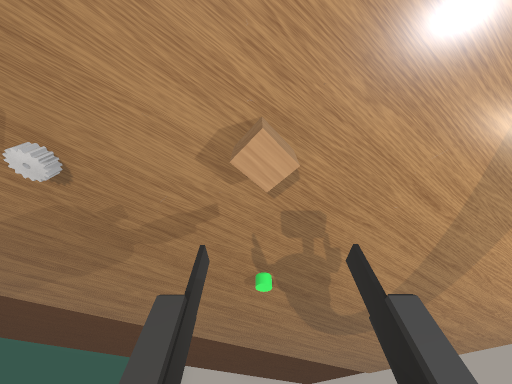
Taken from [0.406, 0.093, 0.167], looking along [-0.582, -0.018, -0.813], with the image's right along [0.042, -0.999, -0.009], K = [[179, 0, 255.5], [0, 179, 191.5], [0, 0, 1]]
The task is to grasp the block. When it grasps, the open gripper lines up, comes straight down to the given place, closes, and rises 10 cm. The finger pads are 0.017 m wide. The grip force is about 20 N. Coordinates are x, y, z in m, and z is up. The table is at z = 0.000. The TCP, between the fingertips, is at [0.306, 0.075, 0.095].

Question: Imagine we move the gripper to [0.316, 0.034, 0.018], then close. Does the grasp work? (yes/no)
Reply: no

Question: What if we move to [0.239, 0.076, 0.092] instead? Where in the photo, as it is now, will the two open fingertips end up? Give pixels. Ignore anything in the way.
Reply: [216, 296] and [319, 296]

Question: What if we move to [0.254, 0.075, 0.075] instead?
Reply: [219, 269] and [319, 269]

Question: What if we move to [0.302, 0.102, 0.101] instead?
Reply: [165, 263] and [308, 262]

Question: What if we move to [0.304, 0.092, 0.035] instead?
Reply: [205, 198] and [304, 197]
